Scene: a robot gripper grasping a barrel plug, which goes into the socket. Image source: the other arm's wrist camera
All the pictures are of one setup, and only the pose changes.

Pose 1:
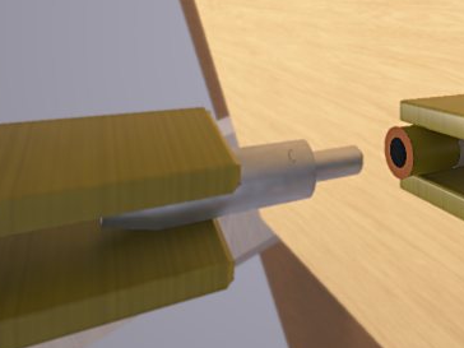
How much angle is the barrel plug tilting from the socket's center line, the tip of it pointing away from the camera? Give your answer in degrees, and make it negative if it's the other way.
0

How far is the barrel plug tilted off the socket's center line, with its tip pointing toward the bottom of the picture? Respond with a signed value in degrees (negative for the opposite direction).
0

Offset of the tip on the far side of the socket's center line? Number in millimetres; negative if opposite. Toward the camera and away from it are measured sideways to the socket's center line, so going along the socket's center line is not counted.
0.0

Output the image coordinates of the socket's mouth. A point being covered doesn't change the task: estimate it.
x=398, y=152

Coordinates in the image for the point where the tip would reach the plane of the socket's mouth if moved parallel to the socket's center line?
x=398, y=152

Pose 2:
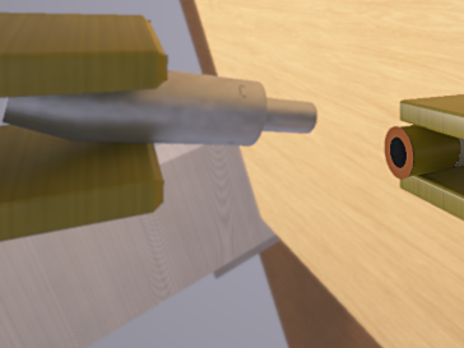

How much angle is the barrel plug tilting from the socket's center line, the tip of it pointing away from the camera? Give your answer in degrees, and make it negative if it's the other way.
9

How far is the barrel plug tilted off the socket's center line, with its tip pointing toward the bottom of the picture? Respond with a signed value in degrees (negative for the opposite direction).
9

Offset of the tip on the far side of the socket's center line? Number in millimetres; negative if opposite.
-4.2

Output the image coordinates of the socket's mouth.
x=398, y=152

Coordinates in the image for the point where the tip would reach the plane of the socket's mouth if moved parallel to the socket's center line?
x=403, y=108

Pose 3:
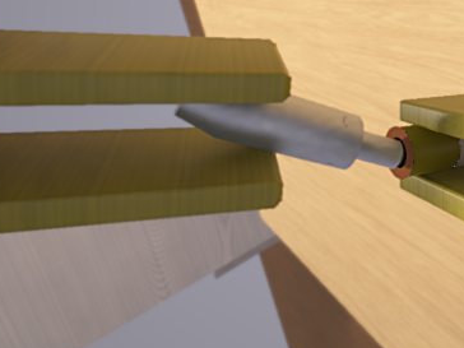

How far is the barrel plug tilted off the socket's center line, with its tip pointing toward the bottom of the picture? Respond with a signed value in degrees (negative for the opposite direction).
21

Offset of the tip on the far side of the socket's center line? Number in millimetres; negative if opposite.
-1.1

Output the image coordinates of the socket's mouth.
x=398, y=152

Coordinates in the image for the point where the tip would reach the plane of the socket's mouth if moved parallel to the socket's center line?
x=401, y=154

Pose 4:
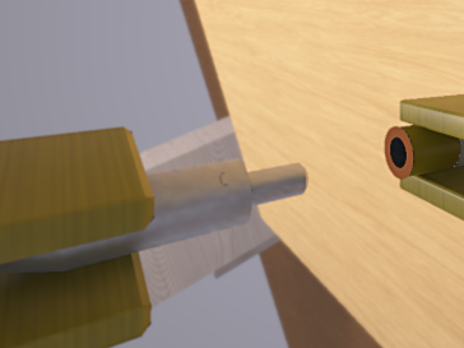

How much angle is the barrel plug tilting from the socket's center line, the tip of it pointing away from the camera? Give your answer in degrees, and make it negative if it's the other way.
3

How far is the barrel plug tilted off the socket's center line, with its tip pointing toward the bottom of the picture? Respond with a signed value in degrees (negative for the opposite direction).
-2

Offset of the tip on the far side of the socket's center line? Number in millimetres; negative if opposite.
-0.2

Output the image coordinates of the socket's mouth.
x=398, y=152

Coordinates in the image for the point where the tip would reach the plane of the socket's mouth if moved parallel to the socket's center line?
x=400, y=160

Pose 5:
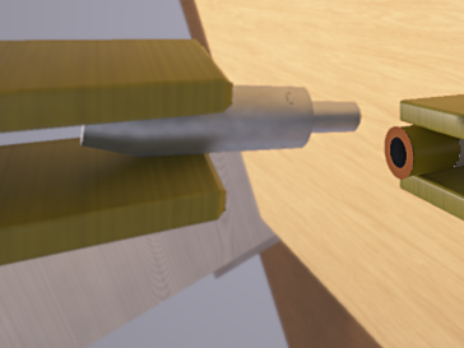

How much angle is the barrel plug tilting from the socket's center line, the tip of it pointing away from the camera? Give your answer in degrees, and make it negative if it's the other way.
3

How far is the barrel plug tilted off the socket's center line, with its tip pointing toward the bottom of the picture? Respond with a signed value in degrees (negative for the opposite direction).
5

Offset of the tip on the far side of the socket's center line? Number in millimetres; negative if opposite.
-5.1

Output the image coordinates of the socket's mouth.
x=398, y=152

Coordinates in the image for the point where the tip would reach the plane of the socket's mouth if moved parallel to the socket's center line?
x=406, y=110
